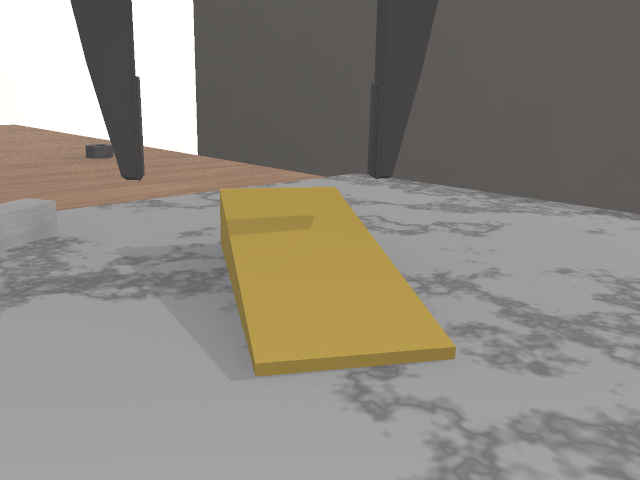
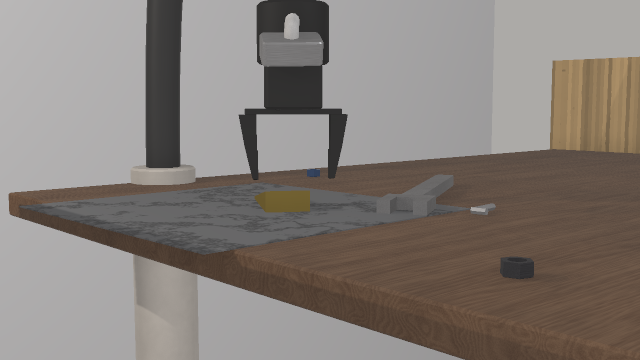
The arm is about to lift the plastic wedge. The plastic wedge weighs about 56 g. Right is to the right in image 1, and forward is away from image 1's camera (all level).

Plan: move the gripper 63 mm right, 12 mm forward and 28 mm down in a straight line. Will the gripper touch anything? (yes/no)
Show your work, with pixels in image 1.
Path of the gripper's tip: (261, 177) to (437, 253)
Height above the table: 30 mm to 2 mm
After 33 mm, a finger hits the plastic wedge at (234, 213).
Answer: yes
